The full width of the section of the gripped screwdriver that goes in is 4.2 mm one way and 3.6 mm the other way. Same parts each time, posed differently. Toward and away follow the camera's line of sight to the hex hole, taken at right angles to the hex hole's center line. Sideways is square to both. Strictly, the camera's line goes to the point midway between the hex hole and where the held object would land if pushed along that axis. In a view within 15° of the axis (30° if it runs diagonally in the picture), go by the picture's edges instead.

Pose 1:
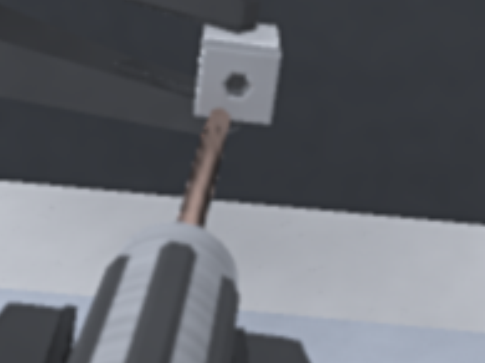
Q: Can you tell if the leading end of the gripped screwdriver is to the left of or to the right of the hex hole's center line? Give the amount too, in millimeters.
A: Left, 3.2 mm
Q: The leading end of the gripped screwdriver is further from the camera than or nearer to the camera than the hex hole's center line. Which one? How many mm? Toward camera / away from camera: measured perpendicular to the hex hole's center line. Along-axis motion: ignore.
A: Further, 5.6 mm
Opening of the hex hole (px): [237, 86]
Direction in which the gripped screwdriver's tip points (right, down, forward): [0.11, -0.29, 0.95]

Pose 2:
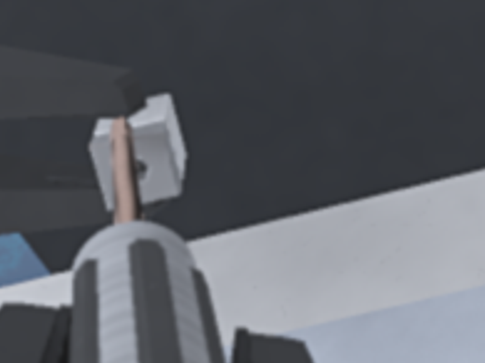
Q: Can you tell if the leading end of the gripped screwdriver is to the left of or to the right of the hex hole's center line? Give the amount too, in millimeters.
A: Left, 4.5 mm
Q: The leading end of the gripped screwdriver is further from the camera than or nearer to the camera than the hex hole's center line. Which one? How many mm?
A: Nearer, 7.7 mm
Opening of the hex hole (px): [135, 171]
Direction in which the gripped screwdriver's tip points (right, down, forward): [-0.09, -0.26, 0.96]

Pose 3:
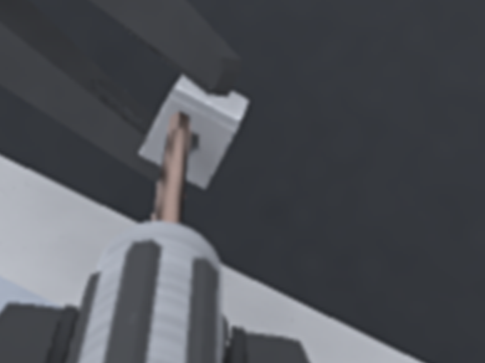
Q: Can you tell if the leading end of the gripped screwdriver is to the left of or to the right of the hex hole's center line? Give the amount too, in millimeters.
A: Left, 2.9 mm
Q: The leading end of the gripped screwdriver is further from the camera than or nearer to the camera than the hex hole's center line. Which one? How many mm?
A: Nearer, 3.7 mm
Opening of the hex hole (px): [187, 142]
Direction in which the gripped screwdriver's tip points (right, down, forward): [0.03, -0.28, 0.96]

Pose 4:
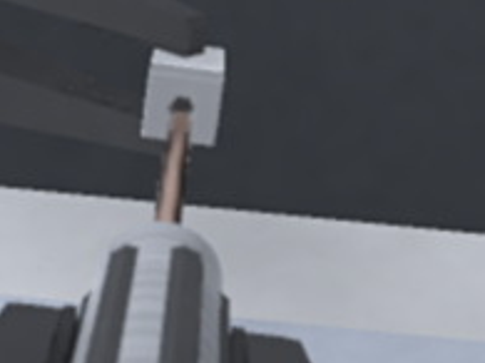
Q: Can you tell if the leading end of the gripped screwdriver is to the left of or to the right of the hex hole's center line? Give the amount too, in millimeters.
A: 0.0 mm
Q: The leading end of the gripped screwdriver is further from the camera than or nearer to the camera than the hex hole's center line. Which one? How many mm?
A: 0.0 mm
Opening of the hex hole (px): [182, 109]
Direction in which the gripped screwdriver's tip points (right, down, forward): [0.03, -0.28, 0.96]

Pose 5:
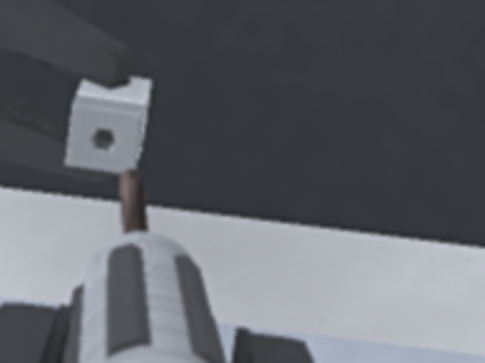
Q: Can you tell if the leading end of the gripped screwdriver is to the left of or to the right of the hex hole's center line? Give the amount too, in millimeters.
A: Right, 6.7 mm
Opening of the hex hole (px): [103, 140]
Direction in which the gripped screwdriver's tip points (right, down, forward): [-0.08, -0.14, 0.99]

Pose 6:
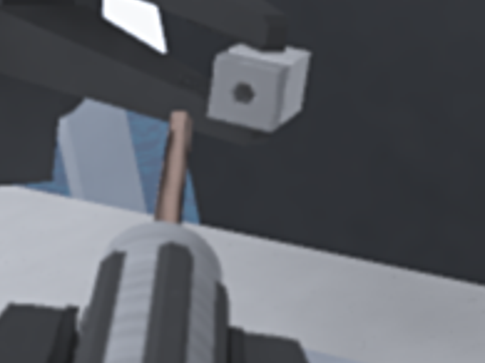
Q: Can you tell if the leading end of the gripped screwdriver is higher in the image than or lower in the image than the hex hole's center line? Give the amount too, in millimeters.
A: Higher, 1.7 mm
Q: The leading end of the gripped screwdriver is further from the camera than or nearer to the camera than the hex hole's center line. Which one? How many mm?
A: Further, 2.2 mm
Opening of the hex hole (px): [243, 94]
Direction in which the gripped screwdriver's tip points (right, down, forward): [0.03, -0.28, 0.96]

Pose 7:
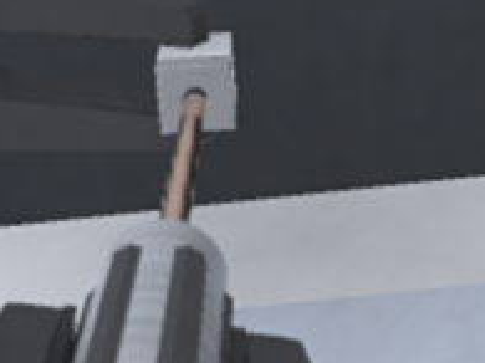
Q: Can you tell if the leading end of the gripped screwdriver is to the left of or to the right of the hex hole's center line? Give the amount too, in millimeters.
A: Left, 0.1 mm
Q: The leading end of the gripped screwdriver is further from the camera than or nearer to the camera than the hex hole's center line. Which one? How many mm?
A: Nearer, 1.1 mm
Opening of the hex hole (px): [195, 99]
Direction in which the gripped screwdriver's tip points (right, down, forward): [0.06, -0.32, 0.95]

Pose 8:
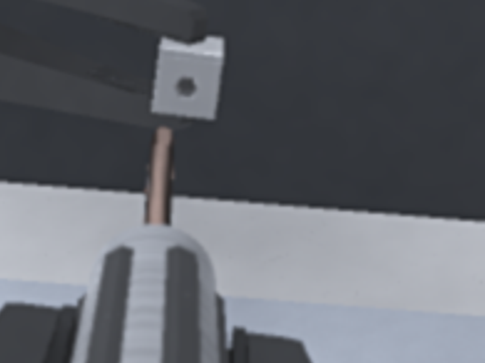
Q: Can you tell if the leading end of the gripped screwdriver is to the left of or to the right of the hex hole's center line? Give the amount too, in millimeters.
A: Left, 3.4 mm
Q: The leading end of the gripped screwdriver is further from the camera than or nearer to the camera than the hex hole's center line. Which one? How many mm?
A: Nearer, 2.5 mm
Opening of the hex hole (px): [186, 88]
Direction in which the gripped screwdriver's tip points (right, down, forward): [-0.01, -0.24, 0.97]
